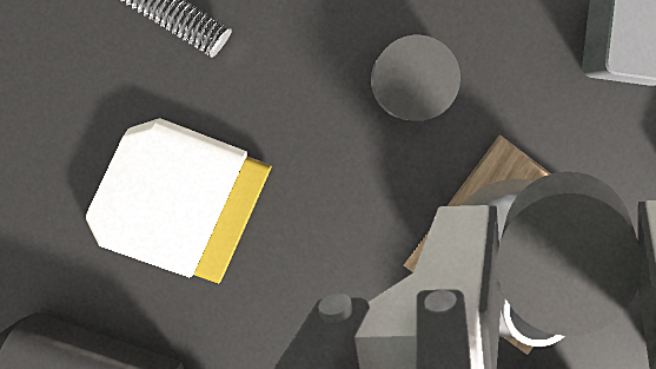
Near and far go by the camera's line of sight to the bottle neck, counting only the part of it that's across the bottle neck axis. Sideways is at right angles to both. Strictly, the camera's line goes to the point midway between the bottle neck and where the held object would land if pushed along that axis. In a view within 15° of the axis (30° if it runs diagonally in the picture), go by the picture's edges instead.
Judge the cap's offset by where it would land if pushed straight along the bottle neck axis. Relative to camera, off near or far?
Near
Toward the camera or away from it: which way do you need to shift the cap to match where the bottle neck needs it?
Away
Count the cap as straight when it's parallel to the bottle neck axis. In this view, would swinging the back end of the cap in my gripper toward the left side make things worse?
Yes
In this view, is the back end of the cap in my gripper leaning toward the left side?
Yes
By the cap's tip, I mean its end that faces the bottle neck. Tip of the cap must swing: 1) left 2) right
1
